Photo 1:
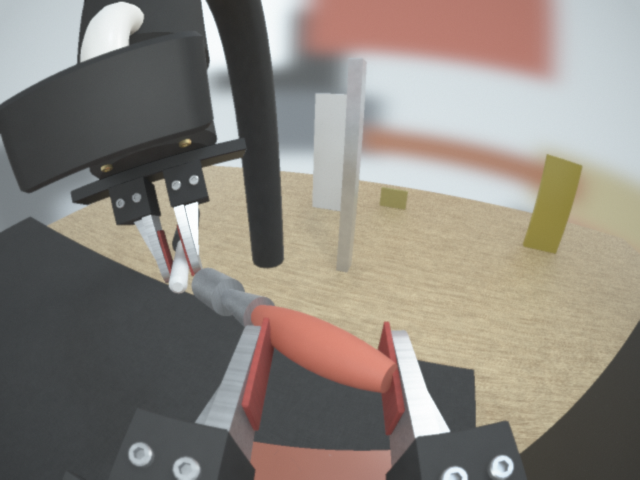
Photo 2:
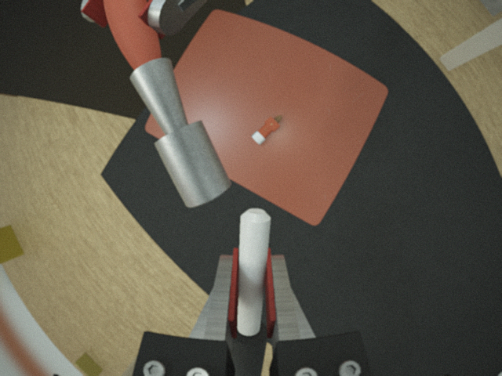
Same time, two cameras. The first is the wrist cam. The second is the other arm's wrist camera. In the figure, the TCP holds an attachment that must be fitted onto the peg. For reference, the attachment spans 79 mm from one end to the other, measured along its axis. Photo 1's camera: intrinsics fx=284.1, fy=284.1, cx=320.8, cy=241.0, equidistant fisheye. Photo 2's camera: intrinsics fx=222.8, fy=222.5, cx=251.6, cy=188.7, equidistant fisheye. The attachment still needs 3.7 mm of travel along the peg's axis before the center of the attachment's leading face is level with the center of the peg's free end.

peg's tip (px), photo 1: [177, 287]
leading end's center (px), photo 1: [206, 284]
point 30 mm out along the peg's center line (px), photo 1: [172, 334]
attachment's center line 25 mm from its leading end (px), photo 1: [239, 303]
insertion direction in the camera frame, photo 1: [-0.37, -0.36, 0.86]
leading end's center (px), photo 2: [209, 194]
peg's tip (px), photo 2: [256, 211]
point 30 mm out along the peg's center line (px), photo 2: [262, 94]
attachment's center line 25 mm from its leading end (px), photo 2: [167, 108]
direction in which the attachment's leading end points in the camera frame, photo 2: [0.40, 0.87, 0.28]
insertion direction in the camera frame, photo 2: [-0.05, 0.97, 0.22]
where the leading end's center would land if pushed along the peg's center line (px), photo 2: [209, 208]
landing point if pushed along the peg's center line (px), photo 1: [206, 279]
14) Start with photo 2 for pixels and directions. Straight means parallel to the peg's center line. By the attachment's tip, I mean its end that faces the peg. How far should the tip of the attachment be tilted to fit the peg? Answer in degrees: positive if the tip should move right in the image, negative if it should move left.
-27°
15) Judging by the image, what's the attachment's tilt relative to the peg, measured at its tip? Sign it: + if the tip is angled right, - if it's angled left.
27°
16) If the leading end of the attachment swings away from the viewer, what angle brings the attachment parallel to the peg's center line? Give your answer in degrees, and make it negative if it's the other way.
-3
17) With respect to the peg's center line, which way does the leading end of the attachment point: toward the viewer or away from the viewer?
away
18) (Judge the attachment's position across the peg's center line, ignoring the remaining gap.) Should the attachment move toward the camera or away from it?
toward
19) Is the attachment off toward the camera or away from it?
away
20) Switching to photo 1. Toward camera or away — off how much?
4 mm toward the camera.
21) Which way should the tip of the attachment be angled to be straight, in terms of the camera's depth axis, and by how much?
Toward the camera, 15°
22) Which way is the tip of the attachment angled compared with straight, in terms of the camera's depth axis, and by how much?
Away from the camera, 15°
